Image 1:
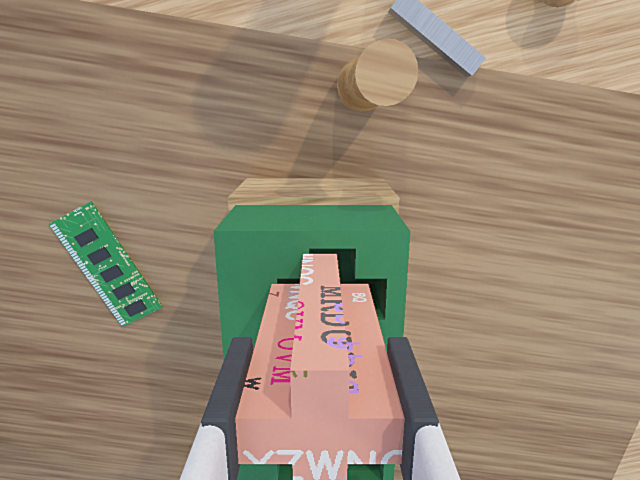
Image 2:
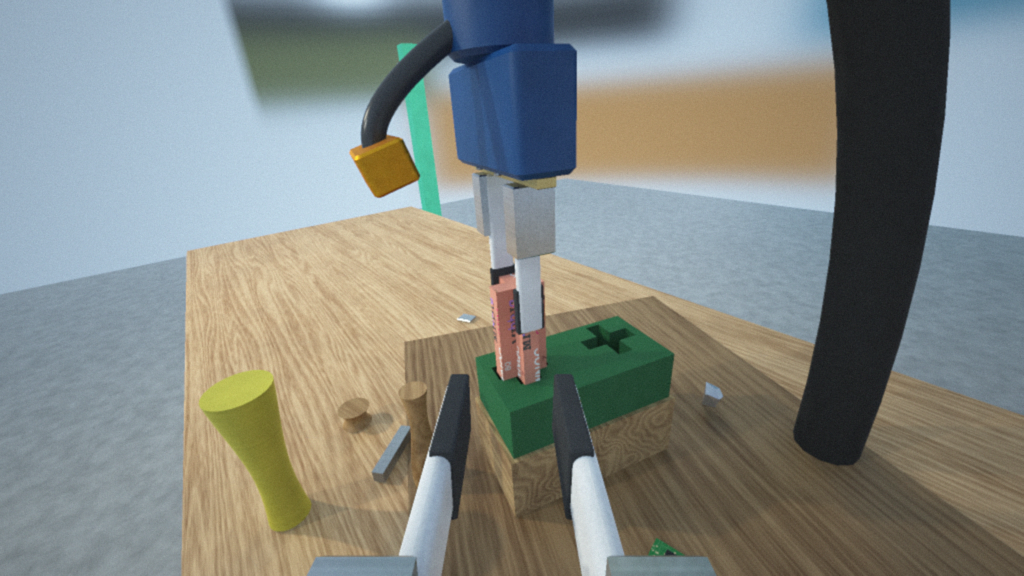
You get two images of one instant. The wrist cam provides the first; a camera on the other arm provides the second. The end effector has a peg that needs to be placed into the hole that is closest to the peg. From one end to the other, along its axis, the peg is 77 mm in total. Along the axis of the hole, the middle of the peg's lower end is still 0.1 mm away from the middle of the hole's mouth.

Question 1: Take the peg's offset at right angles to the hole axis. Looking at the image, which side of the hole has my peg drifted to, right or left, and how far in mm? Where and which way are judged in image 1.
Left, 5 mm
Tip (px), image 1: [319, 299]
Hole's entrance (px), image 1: [331, 299]
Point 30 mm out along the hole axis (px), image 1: [334, 337]
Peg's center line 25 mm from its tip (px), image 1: [319, 329]
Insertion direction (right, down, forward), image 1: [0.00, -0.30, 0.95]
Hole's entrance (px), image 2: [520, 366]
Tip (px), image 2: [522, 369]
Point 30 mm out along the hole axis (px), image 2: [518, 335]
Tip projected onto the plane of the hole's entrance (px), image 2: [522, 369]
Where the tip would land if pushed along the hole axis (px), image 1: [319, 298]
